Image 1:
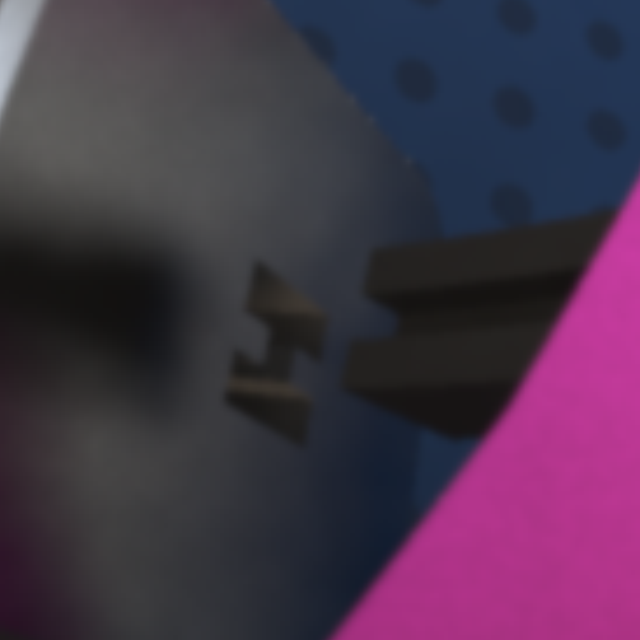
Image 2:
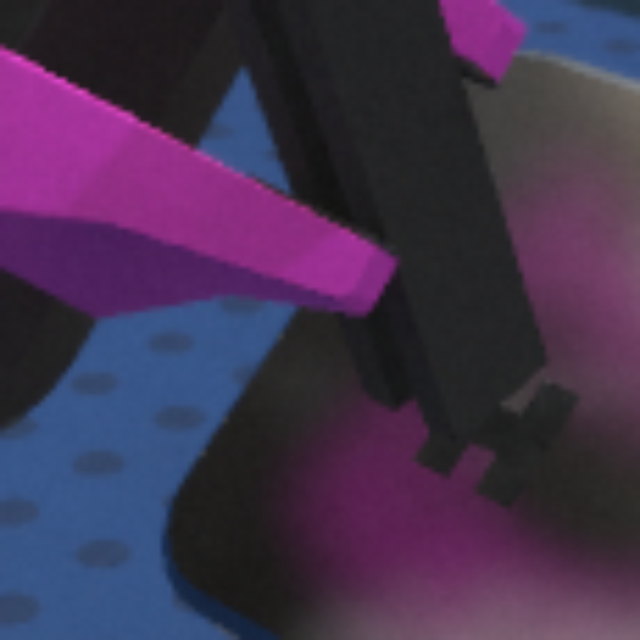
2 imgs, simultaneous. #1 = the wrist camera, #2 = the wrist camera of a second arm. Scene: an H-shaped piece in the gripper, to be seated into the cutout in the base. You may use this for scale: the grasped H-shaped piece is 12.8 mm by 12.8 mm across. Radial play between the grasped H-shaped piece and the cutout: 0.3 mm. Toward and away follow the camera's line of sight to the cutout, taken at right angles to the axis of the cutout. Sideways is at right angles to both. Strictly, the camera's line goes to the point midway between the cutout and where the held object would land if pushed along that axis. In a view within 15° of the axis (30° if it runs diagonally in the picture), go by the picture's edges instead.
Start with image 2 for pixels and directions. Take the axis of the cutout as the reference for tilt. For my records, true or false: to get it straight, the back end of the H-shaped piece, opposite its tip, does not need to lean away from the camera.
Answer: True
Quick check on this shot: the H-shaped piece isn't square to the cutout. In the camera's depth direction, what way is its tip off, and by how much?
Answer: Toward the camera, 7°
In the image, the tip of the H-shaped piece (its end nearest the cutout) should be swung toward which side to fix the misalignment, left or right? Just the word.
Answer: right
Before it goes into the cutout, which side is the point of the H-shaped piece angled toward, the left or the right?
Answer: It's angled toward the left.
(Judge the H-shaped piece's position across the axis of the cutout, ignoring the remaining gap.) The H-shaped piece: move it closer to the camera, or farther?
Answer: Farther
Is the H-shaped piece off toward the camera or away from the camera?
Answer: toward the camera
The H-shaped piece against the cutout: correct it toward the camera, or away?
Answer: away
